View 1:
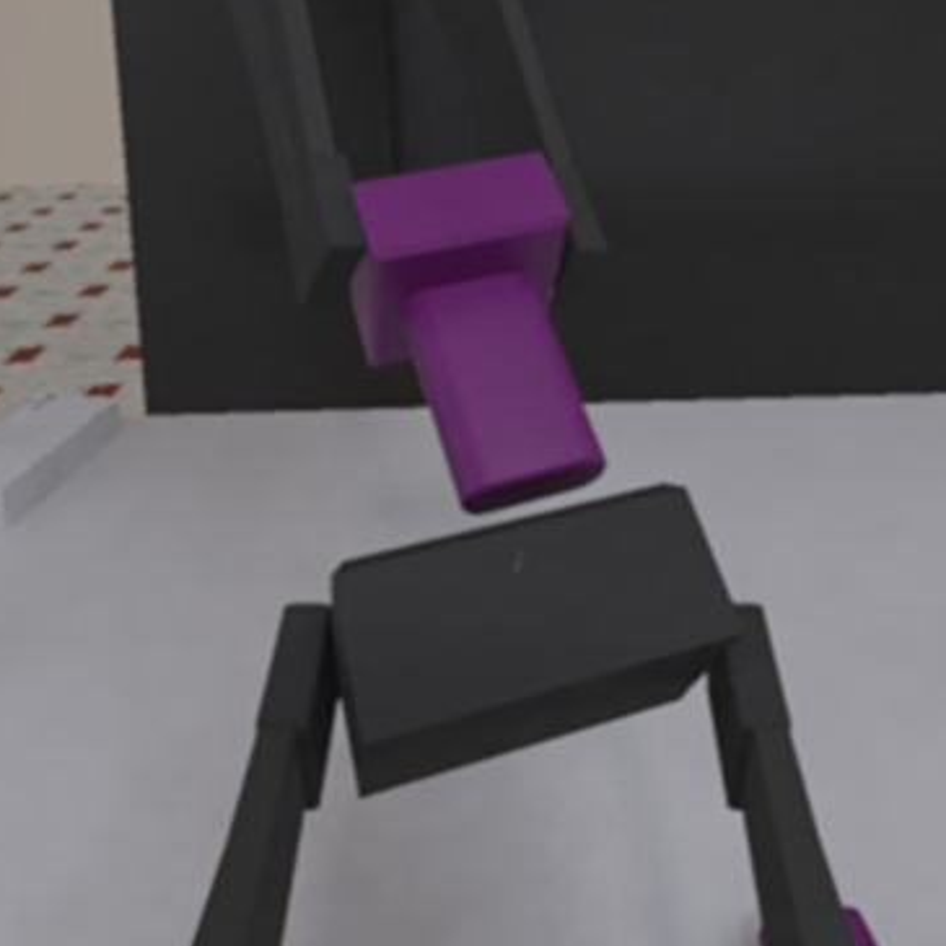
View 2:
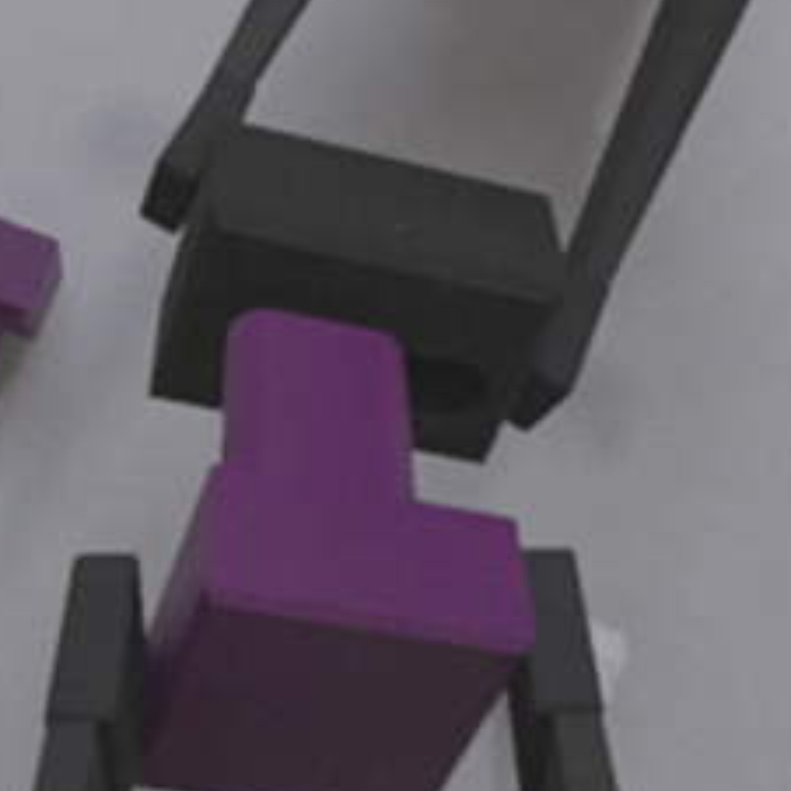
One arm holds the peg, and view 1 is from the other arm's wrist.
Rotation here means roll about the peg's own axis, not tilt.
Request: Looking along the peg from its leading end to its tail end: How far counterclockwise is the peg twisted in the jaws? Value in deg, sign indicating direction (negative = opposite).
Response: 17
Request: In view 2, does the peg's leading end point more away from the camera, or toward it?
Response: away
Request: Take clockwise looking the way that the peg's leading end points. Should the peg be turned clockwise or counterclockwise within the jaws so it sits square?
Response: counterclockwise
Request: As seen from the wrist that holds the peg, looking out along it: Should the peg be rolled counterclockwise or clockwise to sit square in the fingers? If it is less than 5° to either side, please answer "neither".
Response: counterclockwise
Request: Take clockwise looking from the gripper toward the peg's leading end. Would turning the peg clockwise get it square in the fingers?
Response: no
